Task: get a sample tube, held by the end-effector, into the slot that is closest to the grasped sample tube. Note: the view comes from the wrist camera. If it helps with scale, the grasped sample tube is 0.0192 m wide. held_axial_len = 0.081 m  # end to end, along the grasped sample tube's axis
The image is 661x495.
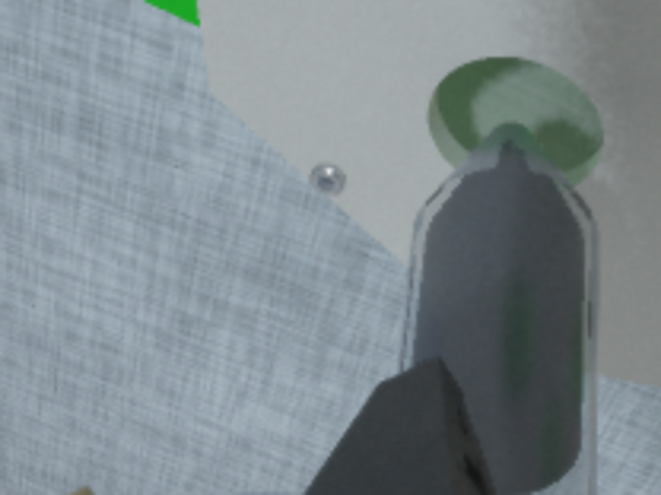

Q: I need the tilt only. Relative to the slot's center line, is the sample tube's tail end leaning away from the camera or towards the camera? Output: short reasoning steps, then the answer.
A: Tip at (510, 139)
30 mm back along its center line: (499, 325)
If it were straight, that would be at (437, 332)
The difference has a component of 22.8 px towards the camera
At about 6.69 px/mm, that's 22.8 / 6.69 = 3.4 mm
Its tail end leans asin(3.4 / 30) = 7° that way, so its tip points away from the camera
=> towards
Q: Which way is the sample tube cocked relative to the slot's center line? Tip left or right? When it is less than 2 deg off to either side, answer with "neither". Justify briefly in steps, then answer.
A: Tip at (510, 139)
30 mm back along its center line: (499, 325)
If it were straight, that would be at (437, 332)
The difference has a component of 55.0 px right
At about 10.1 px/mm, that's 55.0 / 10.1 = 5.4 mm
Its tail end leans asin(5.4 / 30) = 10° that way, so its tip points left
=> left
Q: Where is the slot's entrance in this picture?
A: (514, 129)
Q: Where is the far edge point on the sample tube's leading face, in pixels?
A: (504, 156)
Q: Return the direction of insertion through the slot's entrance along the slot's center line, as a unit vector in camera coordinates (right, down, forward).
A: [0.34, -0.75, 0.57]
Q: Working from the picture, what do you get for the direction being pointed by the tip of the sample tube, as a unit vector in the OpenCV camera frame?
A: [0.15, -0.73, 0.66]
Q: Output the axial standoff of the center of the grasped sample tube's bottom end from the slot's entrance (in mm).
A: 1.8
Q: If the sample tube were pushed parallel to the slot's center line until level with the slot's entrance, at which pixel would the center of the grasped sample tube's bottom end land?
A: (514, 129)
